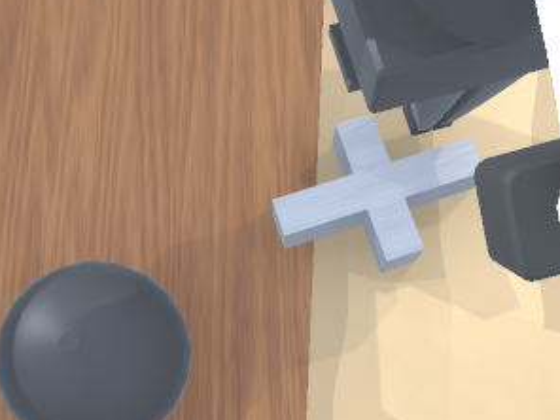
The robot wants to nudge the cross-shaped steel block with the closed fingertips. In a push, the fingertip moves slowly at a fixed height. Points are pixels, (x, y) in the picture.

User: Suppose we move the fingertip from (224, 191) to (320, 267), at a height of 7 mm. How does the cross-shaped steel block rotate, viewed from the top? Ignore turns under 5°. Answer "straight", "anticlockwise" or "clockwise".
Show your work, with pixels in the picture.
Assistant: In the picture, it goes mostly right.
The center of mass is at (376, 194).
The push's line passes below the center of mass.
Pushing right, below the center of mass, turns it counterclockwise.
Answer: anticlockwise
